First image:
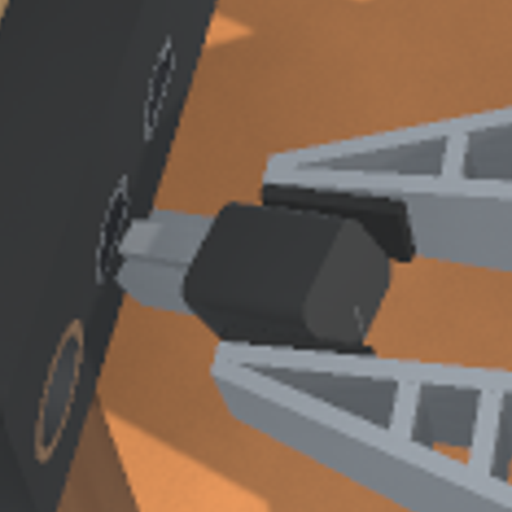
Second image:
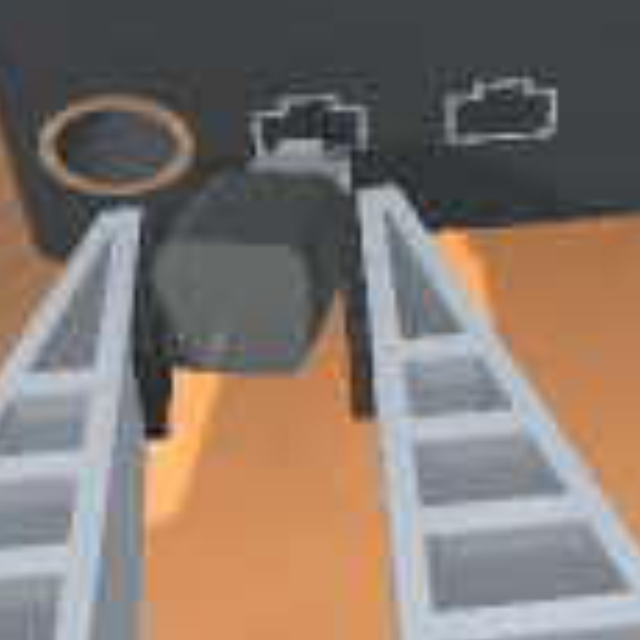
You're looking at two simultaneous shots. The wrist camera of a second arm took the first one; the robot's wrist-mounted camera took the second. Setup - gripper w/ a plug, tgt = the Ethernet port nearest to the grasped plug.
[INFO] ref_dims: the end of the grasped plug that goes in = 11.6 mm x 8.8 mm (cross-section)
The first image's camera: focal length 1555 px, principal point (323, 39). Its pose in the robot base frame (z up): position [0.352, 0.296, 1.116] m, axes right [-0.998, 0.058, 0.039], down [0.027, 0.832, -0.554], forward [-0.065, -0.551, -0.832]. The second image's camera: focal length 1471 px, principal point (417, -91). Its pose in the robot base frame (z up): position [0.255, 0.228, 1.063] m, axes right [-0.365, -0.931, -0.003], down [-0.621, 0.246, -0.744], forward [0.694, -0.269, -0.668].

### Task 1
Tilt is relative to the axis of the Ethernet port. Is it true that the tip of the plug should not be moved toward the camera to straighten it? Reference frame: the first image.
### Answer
No
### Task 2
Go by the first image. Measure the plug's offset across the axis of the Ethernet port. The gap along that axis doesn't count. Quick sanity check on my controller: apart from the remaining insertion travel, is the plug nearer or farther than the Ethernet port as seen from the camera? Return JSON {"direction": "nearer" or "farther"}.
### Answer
{"direction": "farther"}
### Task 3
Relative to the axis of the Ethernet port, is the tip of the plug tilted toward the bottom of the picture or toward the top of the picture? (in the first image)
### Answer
Down
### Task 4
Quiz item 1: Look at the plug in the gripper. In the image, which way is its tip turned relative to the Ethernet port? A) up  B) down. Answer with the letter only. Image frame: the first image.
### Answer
B
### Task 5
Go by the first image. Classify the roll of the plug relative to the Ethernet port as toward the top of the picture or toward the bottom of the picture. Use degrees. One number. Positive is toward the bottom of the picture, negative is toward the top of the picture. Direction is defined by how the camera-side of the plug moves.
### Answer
0.0
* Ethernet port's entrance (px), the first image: (112, 230)
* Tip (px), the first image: (146, 256)
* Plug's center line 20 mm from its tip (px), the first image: (254, 275)
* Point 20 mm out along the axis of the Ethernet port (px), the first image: (253, 261)
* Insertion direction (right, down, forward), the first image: [-0.98, -0.20, 0.09]
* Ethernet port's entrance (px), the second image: (310, 131)
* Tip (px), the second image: (304, 182)
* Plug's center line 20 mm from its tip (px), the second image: (267, 246)
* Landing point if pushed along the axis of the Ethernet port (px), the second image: (302, 149)
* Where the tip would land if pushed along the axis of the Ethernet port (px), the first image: (111, 248)
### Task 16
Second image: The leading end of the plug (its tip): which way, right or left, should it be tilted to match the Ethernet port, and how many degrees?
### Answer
Left, 12.5°
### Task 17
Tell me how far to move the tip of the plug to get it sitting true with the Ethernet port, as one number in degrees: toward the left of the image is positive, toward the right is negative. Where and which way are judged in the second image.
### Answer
12.5°
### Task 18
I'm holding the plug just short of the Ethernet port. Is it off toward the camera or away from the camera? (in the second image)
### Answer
It's off away from the camera.
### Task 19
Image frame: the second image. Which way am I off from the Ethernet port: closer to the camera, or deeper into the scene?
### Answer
Deeper into the scene.
